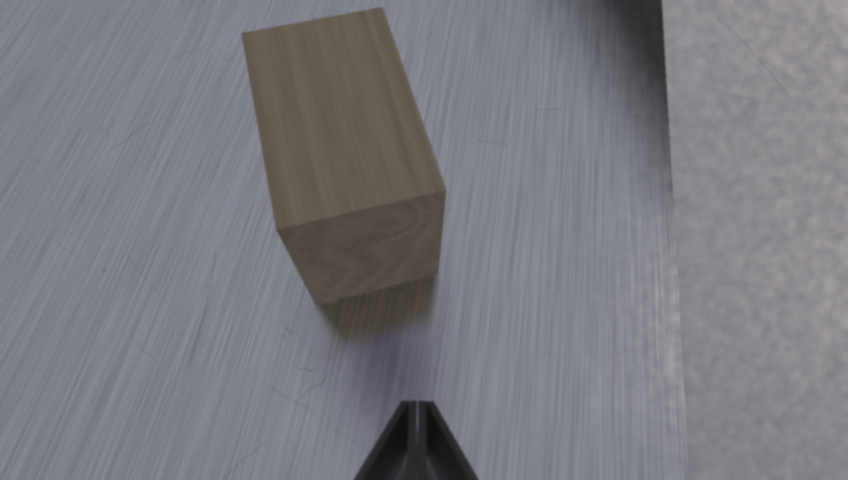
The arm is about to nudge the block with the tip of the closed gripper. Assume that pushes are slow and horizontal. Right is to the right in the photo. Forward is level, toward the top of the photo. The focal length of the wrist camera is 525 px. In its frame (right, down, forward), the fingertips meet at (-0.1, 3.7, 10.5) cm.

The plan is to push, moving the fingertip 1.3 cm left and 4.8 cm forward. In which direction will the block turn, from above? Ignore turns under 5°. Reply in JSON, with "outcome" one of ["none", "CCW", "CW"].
{"outcome": "none"}

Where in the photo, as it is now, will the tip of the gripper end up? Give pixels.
(362, 213)

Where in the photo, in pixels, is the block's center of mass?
(347, 163)

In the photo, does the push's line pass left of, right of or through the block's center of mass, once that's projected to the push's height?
Through it
